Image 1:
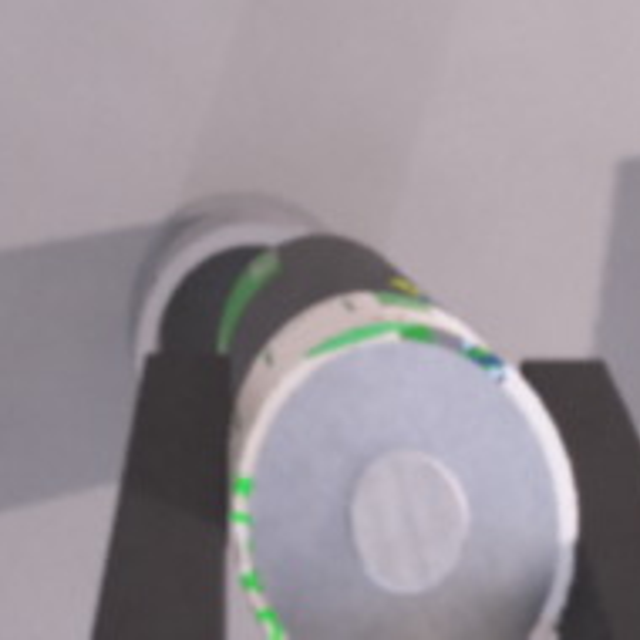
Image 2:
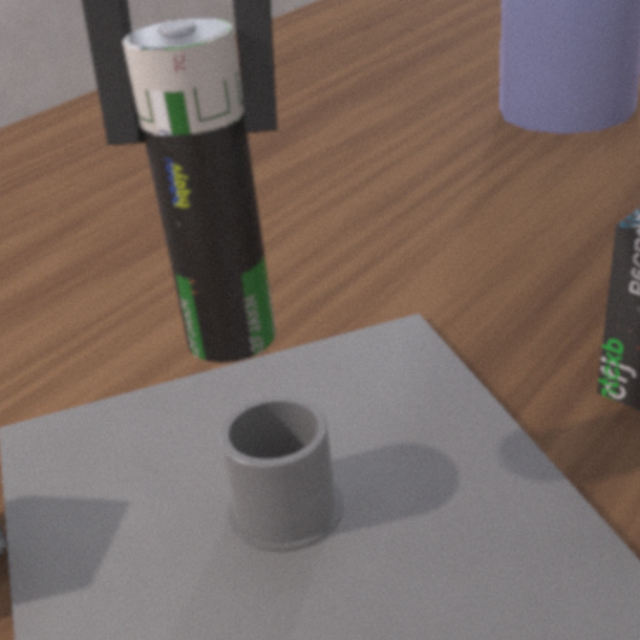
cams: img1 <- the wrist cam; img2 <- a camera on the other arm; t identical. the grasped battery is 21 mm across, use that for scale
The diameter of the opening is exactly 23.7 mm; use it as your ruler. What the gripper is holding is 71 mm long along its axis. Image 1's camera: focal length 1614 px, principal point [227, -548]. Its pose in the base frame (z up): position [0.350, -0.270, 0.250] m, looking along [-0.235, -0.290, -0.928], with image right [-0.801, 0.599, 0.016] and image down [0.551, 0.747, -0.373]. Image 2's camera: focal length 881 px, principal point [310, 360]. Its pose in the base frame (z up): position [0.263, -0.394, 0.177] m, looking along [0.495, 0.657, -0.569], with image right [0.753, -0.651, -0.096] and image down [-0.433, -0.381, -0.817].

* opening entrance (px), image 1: [253, 354]
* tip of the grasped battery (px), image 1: [323, 348]
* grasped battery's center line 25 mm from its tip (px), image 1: [343, 390]
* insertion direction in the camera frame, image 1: [-0.02, 0.37, 0.93]
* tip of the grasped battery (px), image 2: [232, 338]
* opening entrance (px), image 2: [273, 428]
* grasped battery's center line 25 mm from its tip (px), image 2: [215, 243]
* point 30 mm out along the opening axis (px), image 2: [258, 332]
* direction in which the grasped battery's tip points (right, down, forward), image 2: [0.10, 0.82, 0.57]
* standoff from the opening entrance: 32.3 mm
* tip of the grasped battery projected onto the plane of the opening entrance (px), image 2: [250, 443]
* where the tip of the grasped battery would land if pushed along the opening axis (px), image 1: [303, 309]
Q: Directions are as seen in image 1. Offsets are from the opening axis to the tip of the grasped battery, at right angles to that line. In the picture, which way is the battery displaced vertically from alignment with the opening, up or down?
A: Up
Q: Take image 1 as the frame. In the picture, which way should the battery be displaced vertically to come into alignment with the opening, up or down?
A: Down
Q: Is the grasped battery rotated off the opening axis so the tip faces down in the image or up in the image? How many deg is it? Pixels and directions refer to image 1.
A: 0.2° up
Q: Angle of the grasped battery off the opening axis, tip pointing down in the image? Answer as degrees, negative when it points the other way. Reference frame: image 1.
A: -0.2
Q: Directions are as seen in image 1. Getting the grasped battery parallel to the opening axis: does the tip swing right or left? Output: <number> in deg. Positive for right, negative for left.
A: 0.0
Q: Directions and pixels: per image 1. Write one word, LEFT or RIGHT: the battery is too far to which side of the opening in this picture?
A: RIGHT
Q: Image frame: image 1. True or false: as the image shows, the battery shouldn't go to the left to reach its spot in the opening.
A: False
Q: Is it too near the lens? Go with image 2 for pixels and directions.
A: Yes
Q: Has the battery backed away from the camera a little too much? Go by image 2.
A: No
